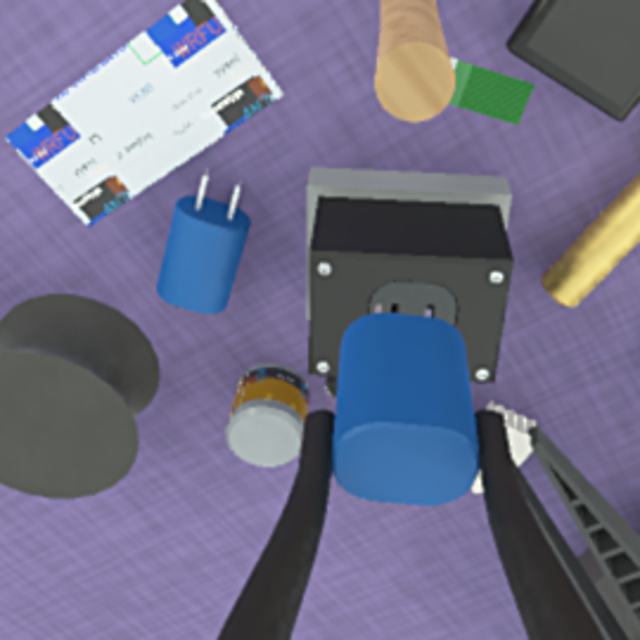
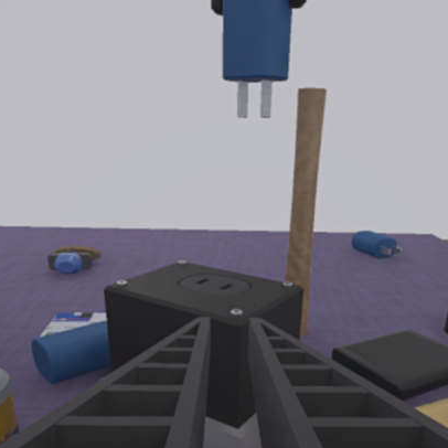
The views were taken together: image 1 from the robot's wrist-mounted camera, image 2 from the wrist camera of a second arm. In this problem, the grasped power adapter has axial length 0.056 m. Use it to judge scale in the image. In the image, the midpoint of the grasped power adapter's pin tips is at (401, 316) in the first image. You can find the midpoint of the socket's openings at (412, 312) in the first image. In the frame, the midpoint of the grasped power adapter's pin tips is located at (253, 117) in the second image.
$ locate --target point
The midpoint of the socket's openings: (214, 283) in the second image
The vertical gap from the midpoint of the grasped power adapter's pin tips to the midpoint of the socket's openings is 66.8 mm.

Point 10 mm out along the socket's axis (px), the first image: (413, 328)
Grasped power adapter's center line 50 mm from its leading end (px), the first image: (405, 446)
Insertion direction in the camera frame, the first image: [0.01, -0.55, 0.83]
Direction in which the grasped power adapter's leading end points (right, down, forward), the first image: [0.01, -0.55, 0.83]
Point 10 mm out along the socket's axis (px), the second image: (214, 261)
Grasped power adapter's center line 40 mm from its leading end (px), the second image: (257, 13)
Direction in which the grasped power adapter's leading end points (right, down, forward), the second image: [-0.02, 0.92, 0.40]
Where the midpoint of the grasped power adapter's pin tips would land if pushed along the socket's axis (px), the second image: (248, 261)
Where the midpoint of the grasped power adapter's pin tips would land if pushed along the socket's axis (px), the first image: (399, 204)

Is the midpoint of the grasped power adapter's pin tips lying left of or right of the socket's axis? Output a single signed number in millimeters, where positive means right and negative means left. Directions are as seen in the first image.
-3

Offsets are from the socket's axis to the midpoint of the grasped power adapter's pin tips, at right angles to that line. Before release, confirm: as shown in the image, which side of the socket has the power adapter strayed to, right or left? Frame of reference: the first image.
Left

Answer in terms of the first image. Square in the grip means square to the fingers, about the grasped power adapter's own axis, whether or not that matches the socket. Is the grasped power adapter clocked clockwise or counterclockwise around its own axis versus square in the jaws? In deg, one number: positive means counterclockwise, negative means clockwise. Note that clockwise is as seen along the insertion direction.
-7

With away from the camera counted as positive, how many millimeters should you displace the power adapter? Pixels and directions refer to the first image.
42 mm

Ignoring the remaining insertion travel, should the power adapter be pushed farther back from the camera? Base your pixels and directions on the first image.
Yes.

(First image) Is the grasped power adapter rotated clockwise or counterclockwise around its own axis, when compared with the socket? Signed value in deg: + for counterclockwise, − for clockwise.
-3

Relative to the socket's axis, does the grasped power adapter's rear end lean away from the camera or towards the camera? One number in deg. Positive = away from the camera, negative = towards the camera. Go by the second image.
0

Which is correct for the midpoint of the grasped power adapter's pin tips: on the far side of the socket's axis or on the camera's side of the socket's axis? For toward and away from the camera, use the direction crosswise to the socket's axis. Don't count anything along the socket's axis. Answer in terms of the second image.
Far side

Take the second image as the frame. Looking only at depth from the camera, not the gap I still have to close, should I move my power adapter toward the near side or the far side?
Toward the near side.
